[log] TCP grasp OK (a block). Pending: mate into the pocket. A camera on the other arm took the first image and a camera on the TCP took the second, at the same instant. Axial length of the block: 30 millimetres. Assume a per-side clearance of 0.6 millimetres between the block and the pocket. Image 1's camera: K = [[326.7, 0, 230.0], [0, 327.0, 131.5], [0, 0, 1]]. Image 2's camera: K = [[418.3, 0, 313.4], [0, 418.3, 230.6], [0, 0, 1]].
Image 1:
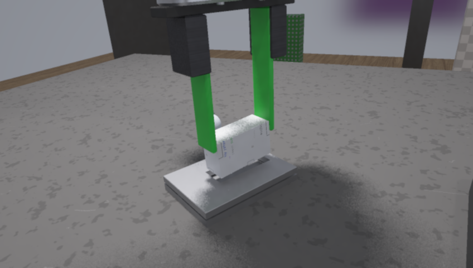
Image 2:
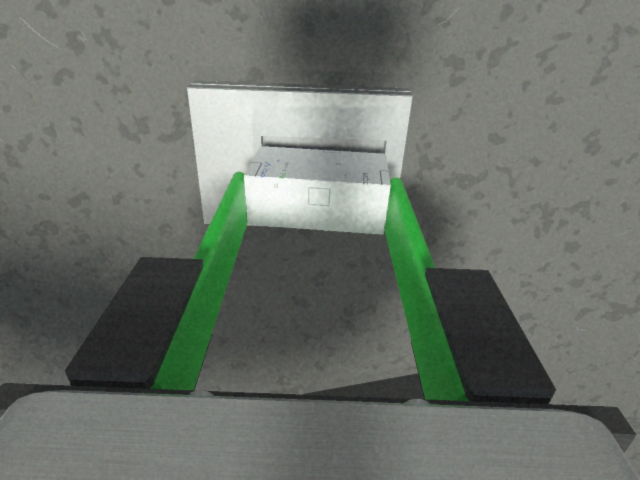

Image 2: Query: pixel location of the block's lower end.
(321, 172)
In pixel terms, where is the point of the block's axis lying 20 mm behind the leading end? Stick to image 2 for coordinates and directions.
(317, 193)
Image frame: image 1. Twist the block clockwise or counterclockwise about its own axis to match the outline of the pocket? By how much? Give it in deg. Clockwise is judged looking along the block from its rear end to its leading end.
0 deg
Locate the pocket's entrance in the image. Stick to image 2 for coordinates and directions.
(322, 162)
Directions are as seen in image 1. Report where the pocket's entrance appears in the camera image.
(238, 165)
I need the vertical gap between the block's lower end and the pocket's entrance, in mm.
6
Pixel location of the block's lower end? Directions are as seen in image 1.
(239, 160)
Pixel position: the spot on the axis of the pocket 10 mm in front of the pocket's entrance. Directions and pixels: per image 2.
(322, 171)
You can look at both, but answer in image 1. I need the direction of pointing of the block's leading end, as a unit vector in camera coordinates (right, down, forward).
[0.11, 0.89, 0.45]
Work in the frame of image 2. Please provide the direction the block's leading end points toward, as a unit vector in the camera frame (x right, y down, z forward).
[0.09, -0.52, 0.85]
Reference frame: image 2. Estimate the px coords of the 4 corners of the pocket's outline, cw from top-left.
(260, 135), (386, 140), (380, 186), (262, 182)
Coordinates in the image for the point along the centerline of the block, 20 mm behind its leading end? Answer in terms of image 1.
(237, 139)
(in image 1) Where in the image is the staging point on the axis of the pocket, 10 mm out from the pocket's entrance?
(237, 155)
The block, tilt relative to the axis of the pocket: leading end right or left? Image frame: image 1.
Right
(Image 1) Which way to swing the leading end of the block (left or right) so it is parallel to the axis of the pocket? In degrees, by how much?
3 deg left
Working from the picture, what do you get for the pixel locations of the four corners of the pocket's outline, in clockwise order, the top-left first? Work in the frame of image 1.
(205, 172), (253, 151), (270, 159), (220, 182)
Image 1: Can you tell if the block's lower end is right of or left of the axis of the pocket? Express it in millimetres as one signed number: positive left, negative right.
-1
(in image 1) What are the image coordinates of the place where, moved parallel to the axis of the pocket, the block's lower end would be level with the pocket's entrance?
(239, 167)
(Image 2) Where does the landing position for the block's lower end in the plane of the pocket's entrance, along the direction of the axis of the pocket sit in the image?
(321, 166)
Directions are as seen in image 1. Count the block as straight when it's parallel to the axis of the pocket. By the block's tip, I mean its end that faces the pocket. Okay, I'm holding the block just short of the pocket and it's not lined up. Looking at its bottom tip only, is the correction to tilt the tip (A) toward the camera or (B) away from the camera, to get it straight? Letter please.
A
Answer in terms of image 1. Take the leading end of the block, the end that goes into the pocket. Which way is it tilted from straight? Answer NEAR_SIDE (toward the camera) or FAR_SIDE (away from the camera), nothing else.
FAR_SIDE
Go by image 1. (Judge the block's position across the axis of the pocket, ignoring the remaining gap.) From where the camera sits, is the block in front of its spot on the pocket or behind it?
in front
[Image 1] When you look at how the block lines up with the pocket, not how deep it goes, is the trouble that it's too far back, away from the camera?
No
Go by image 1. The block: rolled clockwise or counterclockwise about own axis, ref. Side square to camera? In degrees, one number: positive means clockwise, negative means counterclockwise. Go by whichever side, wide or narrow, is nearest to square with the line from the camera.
-35
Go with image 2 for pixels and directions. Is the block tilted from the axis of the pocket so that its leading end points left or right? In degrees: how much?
4 deg right
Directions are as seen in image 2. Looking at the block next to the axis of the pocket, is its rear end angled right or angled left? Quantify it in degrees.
4 deg left
